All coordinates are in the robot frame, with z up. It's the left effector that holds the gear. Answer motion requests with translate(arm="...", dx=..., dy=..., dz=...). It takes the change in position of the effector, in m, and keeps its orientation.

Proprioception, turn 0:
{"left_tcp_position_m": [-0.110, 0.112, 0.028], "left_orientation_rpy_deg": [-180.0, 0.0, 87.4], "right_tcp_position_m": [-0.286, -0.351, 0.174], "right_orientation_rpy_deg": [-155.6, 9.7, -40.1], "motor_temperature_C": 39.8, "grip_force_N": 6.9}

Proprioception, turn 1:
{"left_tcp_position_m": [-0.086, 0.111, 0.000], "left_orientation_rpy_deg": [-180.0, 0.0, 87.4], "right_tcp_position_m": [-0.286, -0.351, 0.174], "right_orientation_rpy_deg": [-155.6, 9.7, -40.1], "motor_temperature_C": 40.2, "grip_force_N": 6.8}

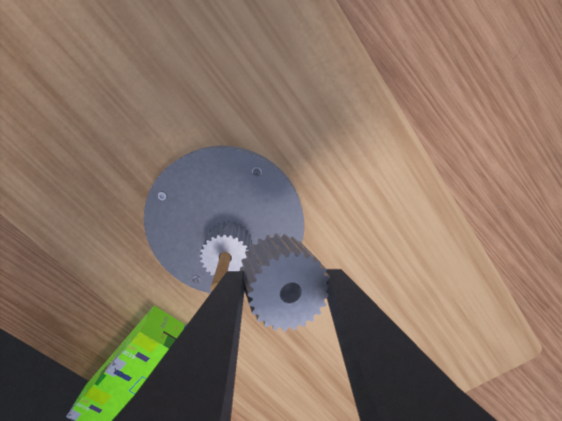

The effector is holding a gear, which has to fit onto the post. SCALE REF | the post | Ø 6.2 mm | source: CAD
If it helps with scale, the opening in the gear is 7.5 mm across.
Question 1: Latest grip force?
6.8 N

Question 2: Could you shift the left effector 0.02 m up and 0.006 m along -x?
translate(arm="left", dx=-0.006, dy=0.000, dz=0.020)

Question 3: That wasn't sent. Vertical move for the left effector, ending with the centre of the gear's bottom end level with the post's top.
translate(arm="left", dx=0.000, dy=0.000, dz=-0.016)
